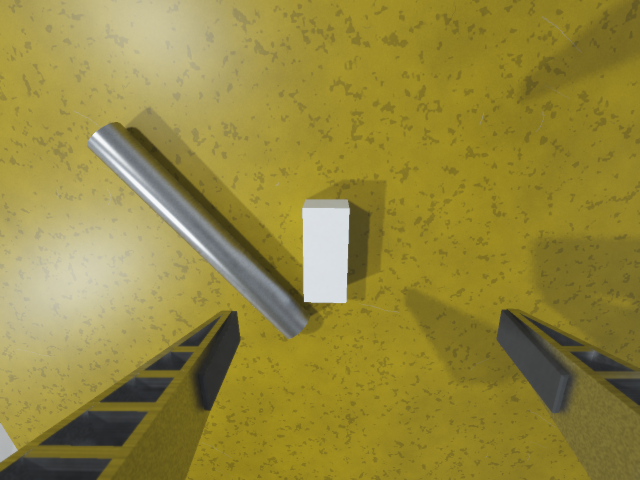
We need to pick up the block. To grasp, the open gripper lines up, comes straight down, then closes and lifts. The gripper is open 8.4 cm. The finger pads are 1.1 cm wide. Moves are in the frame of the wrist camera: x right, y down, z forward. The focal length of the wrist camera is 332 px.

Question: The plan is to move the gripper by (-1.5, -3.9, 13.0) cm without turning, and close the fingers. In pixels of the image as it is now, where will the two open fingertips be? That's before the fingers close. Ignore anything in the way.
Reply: (262, 224) and (379, 222)

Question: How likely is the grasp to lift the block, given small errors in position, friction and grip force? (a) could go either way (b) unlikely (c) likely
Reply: c
